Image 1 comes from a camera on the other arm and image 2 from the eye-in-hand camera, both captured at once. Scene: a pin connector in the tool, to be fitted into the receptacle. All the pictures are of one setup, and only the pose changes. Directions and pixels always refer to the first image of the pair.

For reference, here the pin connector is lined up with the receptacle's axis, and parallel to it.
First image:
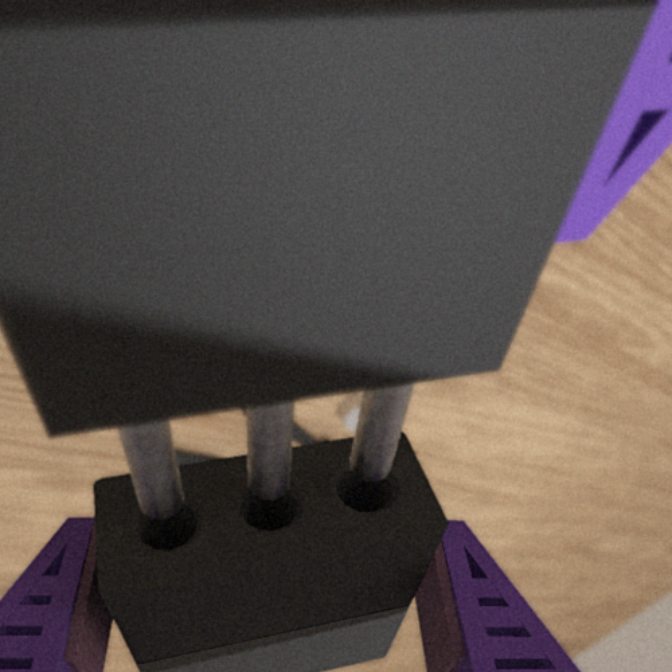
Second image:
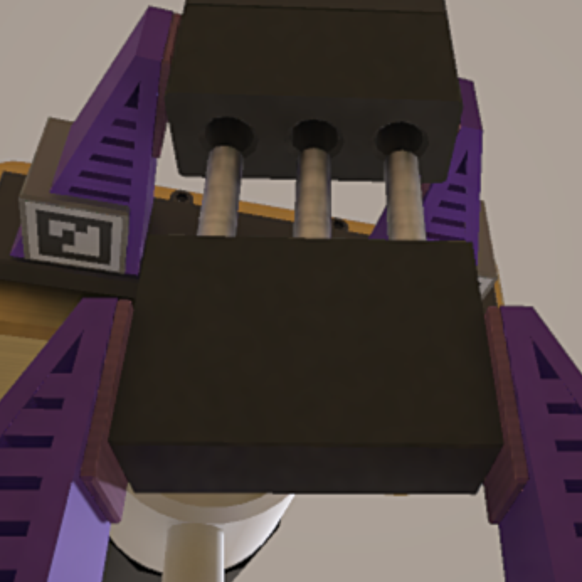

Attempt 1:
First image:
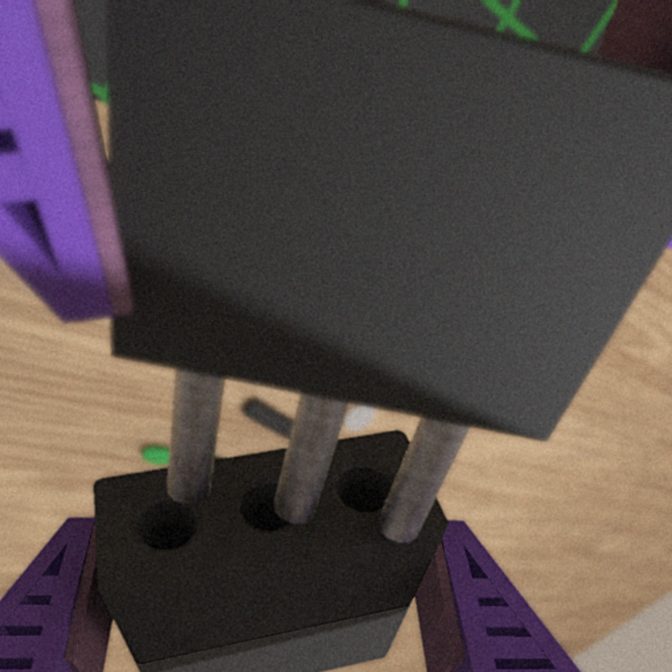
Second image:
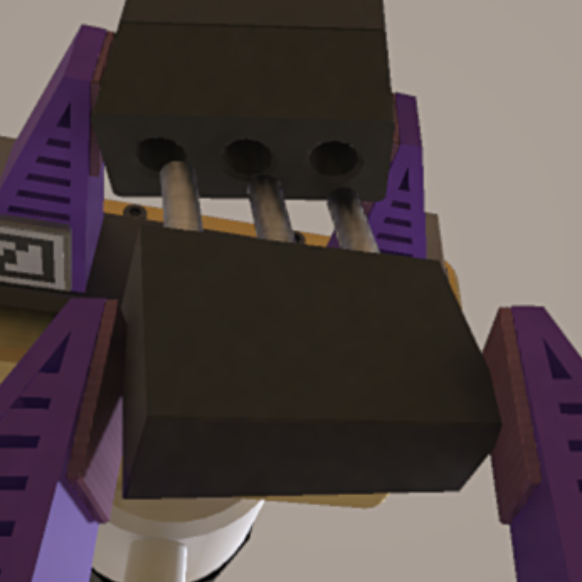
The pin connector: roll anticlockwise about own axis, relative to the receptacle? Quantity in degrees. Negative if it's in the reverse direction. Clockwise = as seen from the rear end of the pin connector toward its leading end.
-18.6

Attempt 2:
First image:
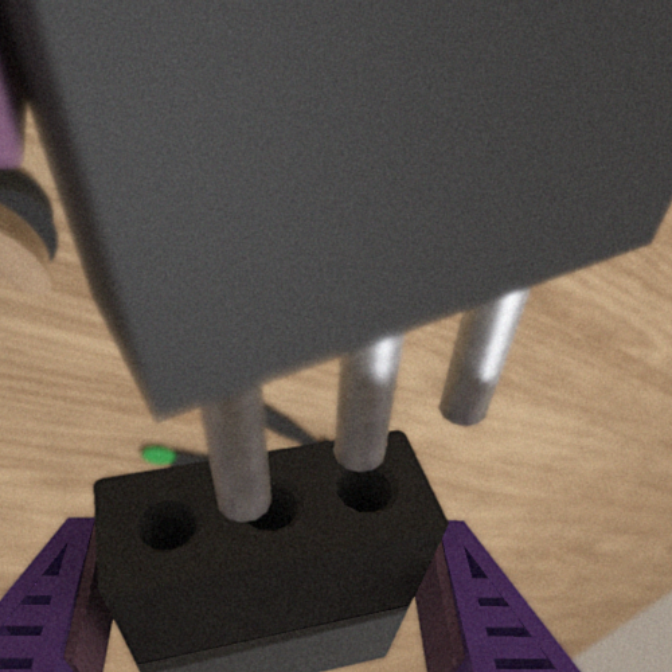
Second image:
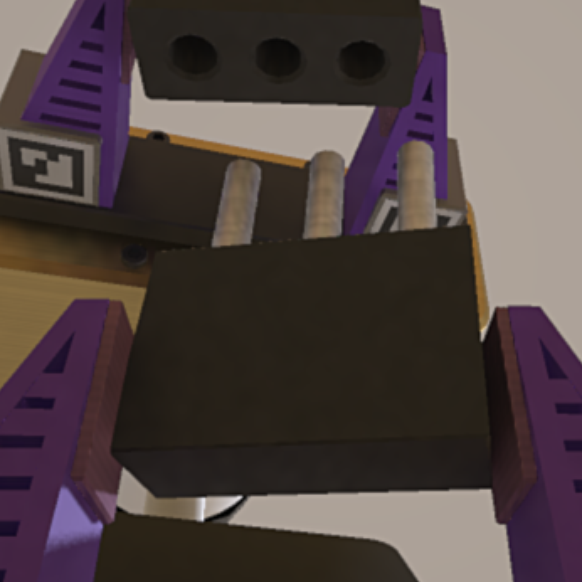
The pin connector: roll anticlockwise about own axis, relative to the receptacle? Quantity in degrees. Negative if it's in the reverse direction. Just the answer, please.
13.1
